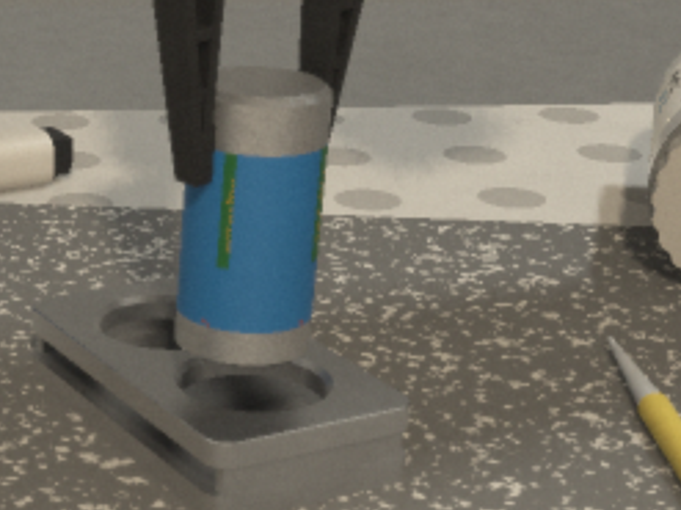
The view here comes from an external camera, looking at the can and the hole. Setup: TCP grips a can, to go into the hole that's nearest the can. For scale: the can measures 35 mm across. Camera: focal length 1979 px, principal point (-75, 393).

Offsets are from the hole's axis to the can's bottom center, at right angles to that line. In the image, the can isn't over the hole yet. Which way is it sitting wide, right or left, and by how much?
Left, 3.7 mm
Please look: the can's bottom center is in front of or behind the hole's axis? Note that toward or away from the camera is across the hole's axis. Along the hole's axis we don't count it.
in front
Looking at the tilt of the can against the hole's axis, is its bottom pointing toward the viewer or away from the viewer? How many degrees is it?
1° toward
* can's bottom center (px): (240, 346)
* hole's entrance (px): (253, 379)
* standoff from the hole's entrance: 10.6 mm
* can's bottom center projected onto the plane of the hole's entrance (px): (238, 383)
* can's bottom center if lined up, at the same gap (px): (255, 342)
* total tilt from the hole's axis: 2°
